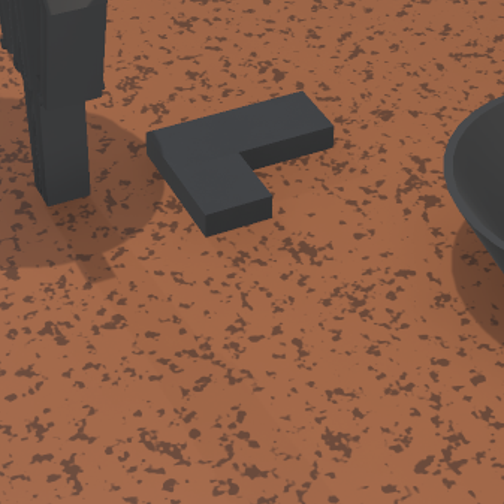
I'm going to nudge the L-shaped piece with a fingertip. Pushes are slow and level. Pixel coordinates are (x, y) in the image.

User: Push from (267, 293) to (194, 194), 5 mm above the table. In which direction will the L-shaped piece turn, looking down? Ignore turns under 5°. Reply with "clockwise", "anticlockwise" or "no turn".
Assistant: clockwise
